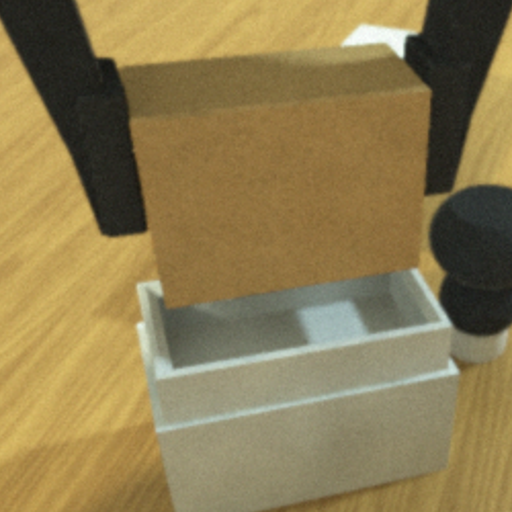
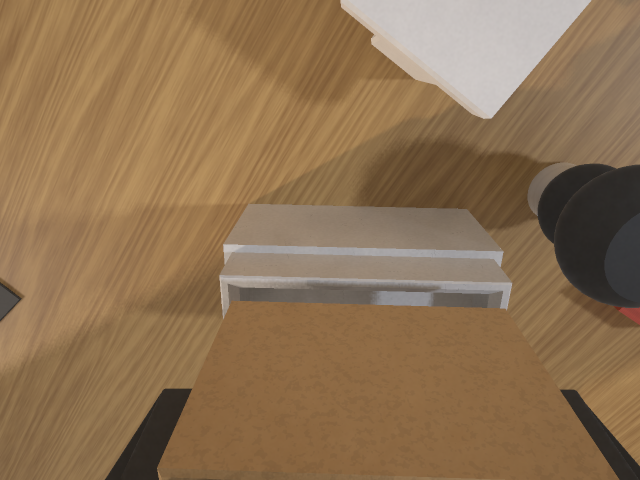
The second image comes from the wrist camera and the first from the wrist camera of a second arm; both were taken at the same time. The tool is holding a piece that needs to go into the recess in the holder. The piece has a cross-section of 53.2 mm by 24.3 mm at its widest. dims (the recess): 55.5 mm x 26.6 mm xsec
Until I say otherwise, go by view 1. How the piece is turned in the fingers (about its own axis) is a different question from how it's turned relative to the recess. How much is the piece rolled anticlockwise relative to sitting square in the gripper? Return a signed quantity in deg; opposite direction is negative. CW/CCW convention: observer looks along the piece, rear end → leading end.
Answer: -1

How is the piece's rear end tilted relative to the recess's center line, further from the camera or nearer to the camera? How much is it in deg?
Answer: 0°

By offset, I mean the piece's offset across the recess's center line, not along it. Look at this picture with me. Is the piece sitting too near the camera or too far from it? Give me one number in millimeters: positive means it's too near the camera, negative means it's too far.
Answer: -4.4 mm

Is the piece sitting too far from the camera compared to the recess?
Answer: Yes
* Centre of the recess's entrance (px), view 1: x=291, y=303
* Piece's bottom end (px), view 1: x=283, y=258
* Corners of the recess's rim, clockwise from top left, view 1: x=155, y=289, x=391, y=253, x=430, y=317, x=171, y=363
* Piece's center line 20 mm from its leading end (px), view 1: x=277, y=171
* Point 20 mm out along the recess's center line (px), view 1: x=285, y=222
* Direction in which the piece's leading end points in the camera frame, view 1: [-0.02, 0.71, 0.70]
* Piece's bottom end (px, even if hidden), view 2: x=364, y=353
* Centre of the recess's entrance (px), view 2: x=361, y=346
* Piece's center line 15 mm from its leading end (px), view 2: x=369, y=408
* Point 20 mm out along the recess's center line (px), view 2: x=366, y=412
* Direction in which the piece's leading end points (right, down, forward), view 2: [0.02, -0.37, 0.93]
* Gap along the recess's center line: 0.87 cm
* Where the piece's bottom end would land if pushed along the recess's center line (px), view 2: x=362, y=329
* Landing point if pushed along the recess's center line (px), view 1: x=286, y=292

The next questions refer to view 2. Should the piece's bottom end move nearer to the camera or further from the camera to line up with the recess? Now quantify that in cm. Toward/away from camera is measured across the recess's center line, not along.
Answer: Further, 0.45 cm
